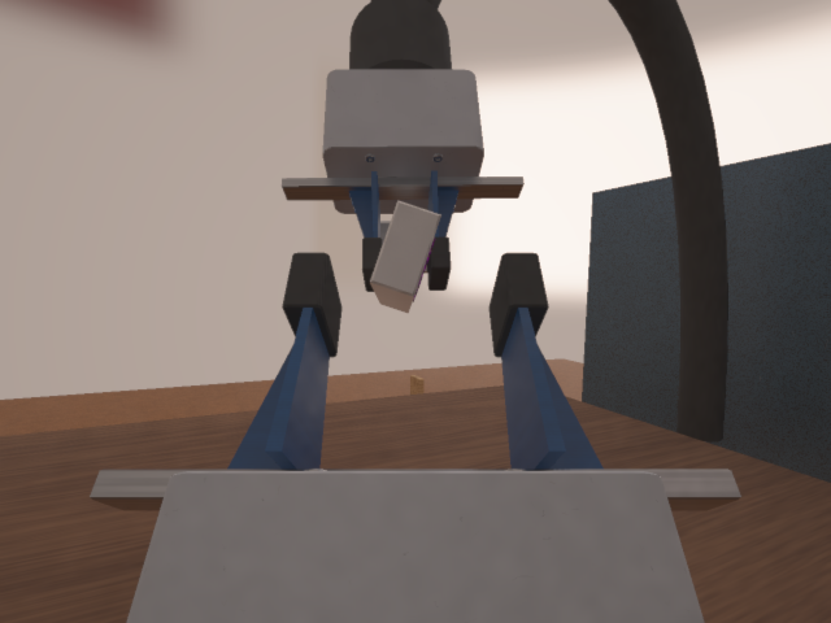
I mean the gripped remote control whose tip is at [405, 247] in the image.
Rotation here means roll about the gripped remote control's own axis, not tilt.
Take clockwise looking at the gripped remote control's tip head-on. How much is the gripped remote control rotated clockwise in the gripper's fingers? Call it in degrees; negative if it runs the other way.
20

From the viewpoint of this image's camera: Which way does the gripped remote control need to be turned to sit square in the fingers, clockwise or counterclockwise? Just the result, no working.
counterclockwise

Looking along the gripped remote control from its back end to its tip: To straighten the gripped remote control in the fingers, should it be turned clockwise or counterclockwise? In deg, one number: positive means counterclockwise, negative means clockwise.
-20

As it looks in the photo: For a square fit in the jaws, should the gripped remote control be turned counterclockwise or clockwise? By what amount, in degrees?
counterclockwise, 20°
